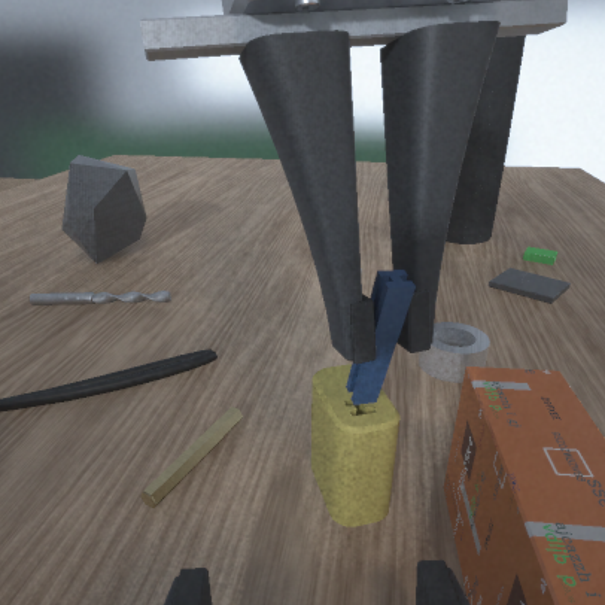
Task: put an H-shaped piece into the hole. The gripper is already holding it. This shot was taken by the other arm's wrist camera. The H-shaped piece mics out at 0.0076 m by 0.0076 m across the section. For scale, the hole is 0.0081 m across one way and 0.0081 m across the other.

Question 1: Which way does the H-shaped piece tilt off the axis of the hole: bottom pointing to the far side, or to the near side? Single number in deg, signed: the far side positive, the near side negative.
11

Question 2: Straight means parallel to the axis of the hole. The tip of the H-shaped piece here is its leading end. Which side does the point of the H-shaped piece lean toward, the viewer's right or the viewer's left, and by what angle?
The viewer's left, 9°

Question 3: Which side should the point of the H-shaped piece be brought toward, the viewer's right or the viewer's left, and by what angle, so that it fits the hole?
The viewer's right, 9°

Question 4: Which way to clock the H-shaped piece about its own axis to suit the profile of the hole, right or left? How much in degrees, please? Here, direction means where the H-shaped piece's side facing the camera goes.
0°
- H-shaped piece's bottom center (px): (361, 394)
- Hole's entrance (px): (360, 406)
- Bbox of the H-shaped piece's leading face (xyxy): [346, 384, 376, 404]
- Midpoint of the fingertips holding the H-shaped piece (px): (381, 347)
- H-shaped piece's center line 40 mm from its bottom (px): (392, 291)
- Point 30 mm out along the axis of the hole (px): (366, 322)
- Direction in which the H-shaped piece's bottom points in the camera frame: [-0.12, 0.76, 0.64]
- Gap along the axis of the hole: 4.5 mm
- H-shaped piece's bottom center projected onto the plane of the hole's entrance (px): (360, 406)
